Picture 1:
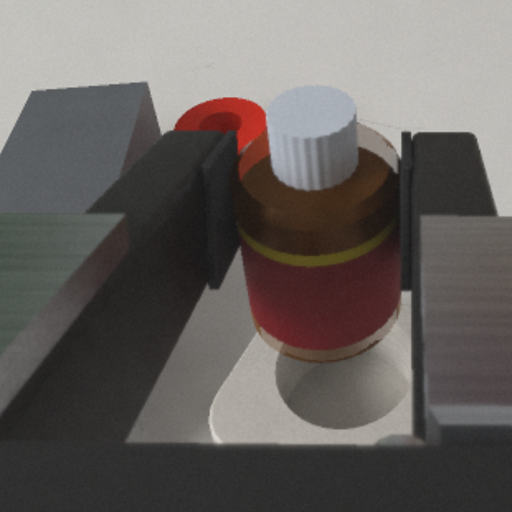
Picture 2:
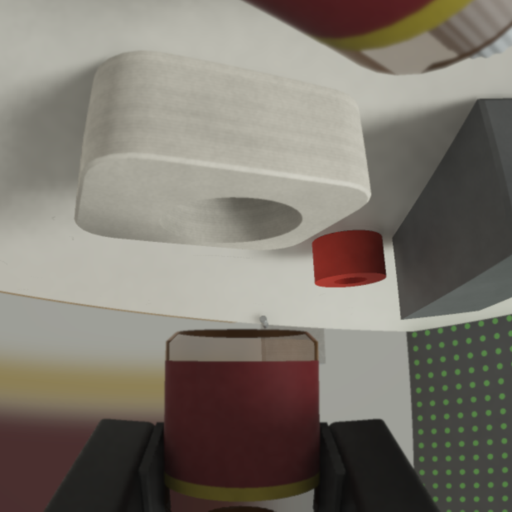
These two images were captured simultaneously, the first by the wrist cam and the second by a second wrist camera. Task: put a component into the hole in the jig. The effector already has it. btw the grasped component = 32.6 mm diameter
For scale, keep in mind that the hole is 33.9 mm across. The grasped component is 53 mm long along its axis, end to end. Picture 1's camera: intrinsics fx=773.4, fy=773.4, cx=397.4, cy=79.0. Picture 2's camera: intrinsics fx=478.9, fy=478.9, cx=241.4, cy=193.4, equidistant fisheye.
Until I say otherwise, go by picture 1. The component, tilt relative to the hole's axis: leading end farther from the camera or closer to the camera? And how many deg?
0.7 degrees closer
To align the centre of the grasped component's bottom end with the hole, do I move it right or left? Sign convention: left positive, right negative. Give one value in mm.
-2.5
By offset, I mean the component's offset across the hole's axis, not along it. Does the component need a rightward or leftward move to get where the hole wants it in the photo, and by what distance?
Rightward, 2.5 mm
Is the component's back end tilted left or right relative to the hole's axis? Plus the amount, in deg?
1.7 degrees right
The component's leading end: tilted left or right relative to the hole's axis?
Left
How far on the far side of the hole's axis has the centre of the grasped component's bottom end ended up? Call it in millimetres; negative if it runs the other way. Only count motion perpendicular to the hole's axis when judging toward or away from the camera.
-3.2
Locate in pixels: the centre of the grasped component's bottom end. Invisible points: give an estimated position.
(327, 304)
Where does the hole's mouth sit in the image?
(345, 363)
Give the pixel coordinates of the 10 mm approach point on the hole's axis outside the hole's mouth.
(342, 337)
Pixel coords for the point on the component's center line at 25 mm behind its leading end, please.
(320, 221)
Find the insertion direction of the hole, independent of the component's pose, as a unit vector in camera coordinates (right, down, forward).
[0.03, 0.82, 0.57]
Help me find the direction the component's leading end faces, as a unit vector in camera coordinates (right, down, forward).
[0.00, 0.83, 0.56]
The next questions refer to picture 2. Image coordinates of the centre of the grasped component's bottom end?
(241, 334)
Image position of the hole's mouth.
(231, 223)
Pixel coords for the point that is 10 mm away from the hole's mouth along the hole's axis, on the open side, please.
(231, 264)
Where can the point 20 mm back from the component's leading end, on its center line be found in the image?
(241, 425)
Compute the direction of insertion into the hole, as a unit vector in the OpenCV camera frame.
[-0.03, -0.93, 0.37]
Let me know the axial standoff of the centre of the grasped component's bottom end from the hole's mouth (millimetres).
26.5
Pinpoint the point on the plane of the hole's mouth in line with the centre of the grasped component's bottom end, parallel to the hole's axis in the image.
(238, 218)
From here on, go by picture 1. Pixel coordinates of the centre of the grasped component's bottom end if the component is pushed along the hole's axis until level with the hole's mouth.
(336, 376)
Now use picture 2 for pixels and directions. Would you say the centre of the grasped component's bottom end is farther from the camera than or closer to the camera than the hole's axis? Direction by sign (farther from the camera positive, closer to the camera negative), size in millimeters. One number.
-3.6
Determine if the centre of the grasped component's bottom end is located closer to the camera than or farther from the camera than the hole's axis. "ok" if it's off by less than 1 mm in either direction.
Closer
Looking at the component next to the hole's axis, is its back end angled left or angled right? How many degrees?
1.5 degrees left
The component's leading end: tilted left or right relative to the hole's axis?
Right
